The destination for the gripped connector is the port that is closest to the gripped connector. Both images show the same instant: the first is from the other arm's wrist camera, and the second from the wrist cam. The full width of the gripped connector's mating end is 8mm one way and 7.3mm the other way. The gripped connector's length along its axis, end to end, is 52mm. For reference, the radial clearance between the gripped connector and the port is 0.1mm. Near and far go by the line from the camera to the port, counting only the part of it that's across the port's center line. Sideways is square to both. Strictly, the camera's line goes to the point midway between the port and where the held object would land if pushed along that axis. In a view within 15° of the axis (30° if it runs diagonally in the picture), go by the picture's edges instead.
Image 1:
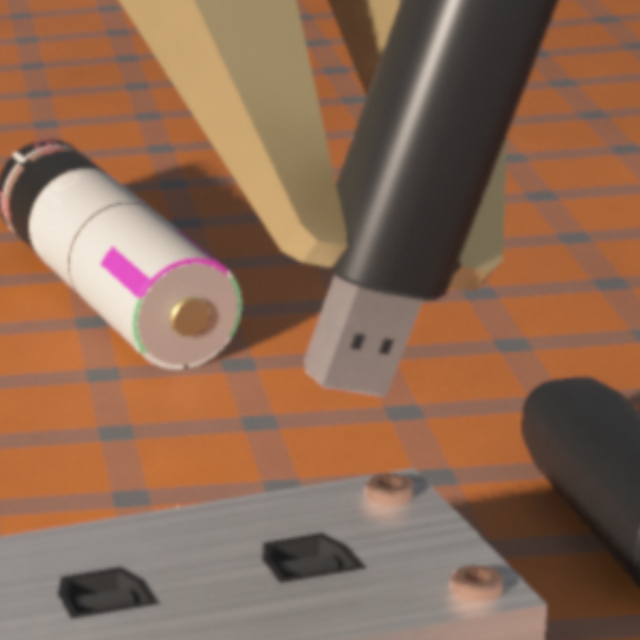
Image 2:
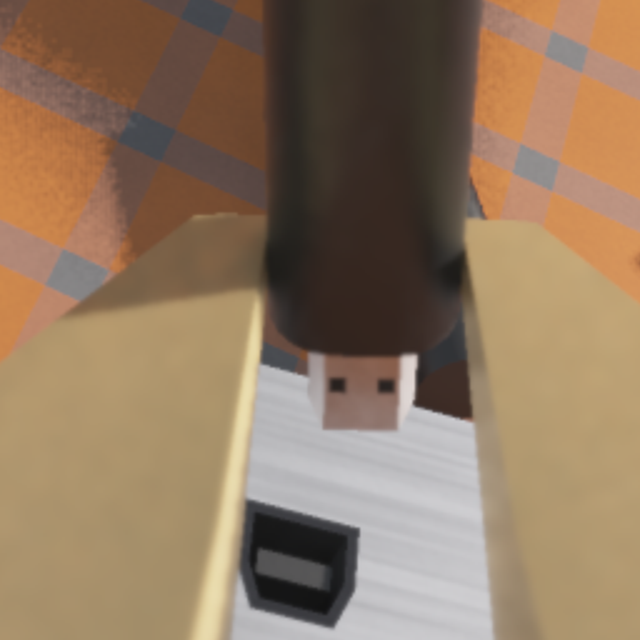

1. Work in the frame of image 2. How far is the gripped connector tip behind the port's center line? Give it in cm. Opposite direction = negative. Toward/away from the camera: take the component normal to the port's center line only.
0.0

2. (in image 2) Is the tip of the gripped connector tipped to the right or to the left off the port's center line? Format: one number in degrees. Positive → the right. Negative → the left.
18

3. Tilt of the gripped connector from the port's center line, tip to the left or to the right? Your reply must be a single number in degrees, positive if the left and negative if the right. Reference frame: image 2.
-18

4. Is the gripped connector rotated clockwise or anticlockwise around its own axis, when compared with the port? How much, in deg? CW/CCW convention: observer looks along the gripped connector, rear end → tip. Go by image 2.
3° anticlockwise

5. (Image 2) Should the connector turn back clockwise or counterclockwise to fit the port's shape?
clockwise
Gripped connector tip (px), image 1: (339, 379)
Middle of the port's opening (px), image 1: (307, 556)
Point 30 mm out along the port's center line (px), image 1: (312, 312)
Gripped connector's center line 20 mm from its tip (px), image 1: (403, 205)
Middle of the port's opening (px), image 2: (297, 564)
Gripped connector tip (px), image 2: (361, 391)
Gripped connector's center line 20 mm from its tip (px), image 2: (366, 216)
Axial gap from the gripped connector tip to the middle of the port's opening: 2.2 cm
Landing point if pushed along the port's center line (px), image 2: (268, 541)
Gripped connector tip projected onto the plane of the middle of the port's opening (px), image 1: (334, 558)

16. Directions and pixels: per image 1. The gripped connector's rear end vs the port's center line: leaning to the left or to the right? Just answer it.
Right

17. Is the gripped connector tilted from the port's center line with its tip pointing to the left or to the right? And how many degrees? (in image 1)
18° left
